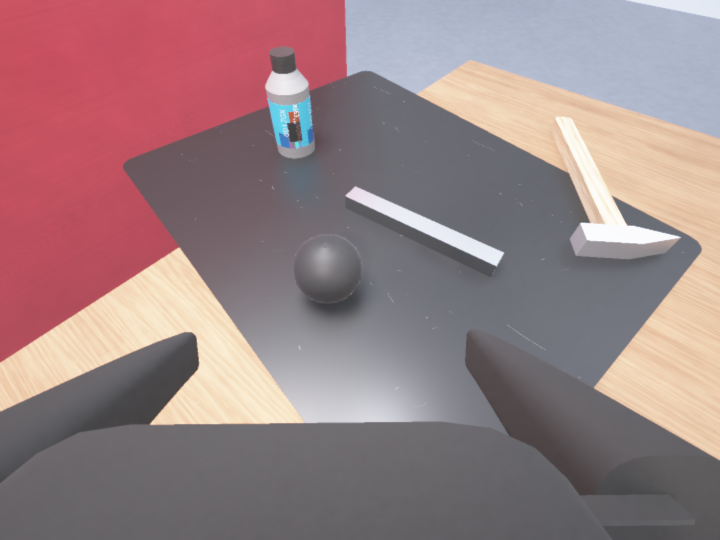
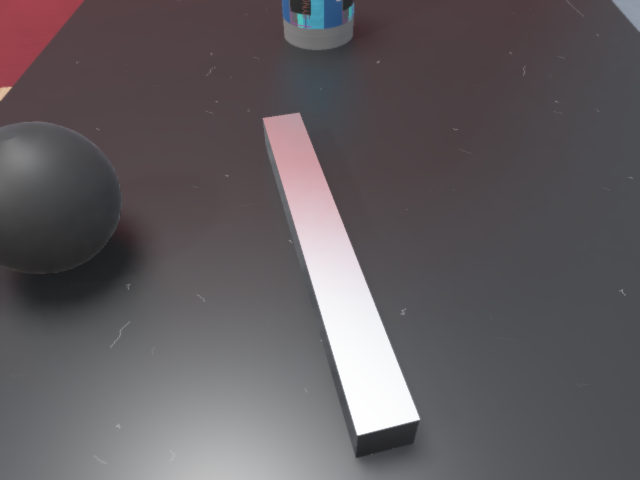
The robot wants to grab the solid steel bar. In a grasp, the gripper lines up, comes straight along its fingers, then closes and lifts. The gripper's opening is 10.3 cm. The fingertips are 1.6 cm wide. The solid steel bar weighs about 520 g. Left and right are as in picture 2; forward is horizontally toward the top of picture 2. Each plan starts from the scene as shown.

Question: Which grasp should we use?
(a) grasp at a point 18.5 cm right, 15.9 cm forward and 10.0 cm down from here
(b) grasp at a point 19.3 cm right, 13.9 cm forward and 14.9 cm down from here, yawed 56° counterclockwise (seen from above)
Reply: (b)

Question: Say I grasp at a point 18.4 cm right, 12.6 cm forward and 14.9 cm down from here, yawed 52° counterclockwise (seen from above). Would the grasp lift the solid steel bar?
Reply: Yes

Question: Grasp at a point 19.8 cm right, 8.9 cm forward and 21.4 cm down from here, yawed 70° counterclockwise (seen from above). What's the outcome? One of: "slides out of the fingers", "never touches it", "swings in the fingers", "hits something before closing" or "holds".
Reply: hits something before closing

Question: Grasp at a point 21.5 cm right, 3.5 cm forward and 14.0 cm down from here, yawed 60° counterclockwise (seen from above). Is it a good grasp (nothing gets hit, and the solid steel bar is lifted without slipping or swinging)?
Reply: No.

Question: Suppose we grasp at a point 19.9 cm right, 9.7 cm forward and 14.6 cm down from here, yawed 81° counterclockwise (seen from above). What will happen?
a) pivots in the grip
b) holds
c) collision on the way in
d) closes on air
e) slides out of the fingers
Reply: a

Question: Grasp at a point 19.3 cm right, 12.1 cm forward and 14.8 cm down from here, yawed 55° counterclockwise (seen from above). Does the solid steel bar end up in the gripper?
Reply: Yes

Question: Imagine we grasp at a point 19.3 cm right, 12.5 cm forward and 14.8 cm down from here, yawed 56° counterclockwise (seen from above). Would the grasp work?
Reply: Yes

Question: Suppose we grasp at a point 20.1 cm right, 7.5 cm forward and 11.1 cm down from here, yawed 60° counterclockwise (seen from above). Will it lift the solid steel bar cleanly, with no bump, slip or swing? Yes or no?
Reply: No

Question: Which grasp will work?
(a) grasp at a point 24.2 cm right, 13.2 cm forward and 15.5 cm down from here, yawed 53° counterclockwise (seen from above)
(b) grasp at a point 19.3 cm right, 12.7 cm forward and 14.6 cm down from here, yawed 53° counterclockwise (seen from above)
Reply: (b)

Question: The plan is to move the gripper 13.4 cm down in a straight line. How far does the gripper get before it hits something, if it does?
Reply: All the way
